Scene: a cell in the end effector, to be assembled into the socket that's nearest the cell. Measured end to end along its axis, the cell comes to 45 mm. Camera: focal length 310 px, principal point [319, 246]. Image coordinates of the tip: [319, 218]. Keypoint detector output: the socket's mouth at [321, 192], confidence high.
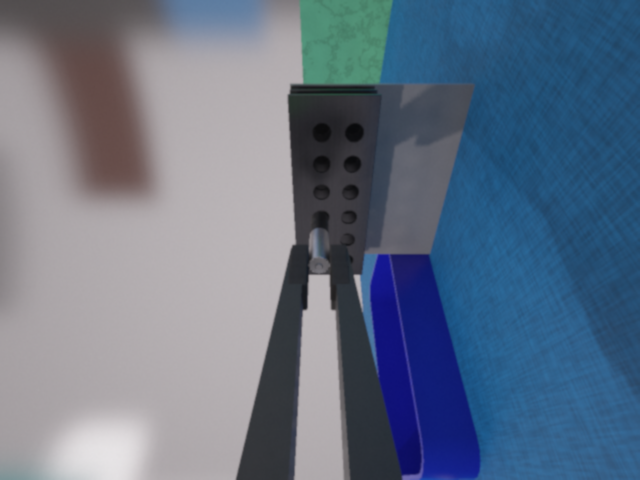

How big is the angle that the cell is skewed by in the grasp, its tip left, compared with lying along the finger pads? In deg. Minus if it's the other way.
0
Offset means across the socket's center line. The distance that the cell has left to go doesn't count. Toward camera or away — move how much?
2.7 mm toward the camera.
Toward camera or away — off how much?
2.7 mm away from the camera.
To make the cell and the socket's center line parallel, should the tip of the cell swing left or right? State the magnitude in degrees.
0°
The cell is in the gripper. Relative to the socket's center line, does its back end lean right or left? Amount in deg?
0°
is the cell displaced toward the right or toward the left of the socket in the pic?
toward the left
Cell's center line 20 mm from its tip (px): [319, 237]
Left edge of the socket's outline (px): [313, 192]
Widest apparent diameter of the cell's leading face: 17 px
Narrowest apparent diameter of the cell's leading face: 14 px
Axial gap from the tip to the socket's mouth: 29.9 mm
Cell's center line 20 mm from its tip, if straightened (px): [319, 237]
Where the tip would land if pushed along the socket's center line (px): [319, 195]
